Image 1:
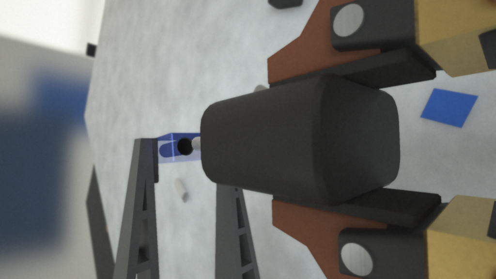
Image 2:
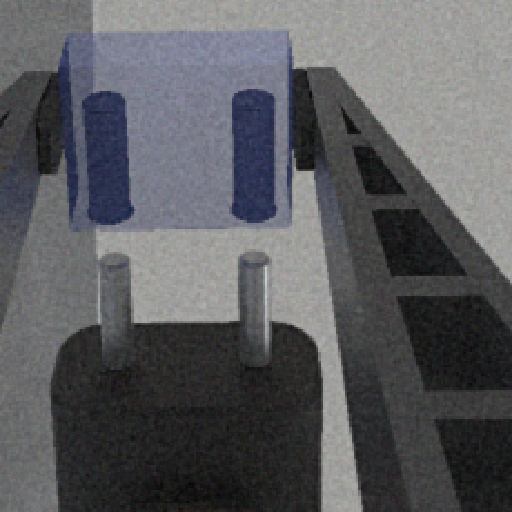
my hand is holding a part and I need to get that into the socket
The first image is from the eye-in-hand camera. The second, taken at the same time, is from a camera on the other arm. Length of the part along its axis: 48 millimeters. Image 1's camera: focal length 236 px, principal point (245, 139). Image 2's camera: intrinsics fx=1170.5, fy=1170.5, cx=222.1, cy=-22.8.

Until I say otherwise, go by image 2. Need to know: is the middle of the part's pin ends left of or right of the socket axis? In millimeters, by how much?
0 mm
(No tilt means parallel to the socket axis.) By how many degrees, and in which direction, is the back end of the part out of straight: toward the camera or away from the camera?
5°, toward the camera
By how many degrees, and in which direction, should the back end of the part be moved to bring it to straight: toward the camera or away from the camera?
5°, away from the camera
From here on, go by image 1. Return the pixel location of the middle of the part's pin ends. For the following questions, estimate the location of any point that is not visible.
(221, 143)
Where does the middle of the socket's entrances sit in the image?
(209, 145)
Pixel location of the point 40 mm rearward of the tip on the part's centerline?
(330, 139)
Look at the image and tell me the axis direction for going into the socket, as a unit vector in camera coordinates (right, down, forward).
[-0.66, 0.12, 0.74]
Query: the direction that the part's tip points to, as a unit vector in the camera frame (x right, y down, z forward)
[-0.67, 0.03, 0.75]
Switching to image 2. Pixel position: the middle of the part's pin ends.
(184, 257)
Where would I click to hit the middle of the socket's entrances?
(182, 210)
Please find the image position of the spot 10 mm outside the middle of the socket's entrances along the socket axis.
(184, 272)
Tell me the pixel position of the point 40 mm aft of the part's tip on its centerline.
(190, 500)
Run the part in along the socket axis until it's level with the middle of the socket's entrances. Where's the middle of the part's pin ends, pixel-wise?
(182, 209)
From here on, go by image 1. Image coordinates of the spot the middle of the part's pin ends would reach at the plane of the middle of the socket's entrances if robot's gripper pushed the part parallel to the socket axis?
(209, 145)
